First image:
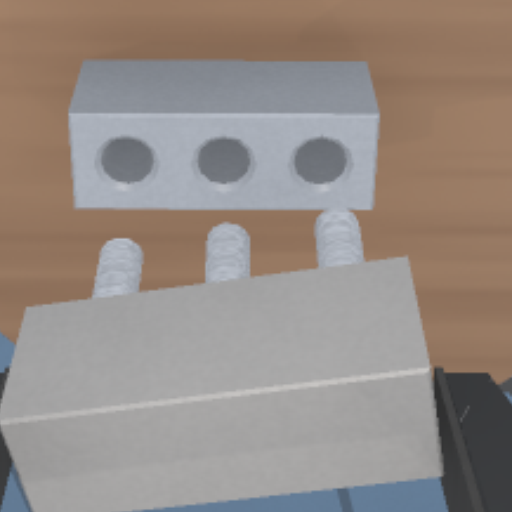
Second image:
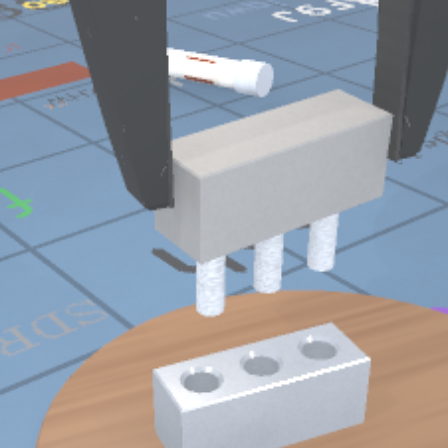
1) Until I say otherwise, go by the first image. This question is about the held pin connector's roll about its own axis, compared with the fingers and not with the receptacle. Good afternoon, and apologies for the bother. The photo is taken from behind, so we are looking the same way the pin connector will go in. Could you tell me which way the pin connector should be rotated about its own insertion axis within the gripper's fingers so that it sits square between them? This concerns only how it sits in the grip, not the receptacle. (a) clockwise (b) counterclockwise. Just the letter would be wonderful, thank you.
a
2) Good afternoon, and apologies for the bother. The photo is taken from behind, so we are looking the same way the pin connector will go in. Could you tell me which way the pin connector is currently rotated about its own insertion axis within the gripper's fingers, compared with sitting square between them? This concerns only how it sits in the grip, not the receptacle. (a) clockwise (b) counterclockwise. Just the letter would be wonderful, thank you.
b
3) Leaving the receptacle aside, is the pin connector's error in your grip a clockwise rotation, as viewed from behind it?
No
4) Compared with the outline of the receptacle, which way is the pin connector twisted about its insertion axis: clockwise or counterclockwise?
It's twisted counterclockwise.
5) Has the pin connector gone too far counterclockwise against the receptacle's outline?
Yes
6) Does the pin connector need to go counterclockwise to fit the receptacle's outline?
No
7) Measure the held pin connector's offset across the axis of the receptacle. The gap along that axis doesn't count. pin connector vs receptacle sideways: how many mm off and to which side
0.7 mm, right
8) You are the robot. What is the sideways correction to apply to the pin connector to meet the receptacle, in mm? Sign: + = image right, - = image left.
-0.7 mm
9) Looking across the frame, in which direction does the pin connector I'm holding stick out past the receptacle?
To the right.
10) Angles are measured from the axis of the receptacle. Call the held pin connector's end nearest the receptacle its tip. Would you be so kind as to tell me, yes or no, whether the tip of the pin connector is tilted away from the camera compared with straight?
No
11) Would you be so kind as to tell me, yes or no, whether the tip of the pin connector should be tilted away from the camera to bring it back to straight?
Yes
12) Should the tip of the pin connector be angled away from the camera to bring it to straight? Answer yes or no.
yes
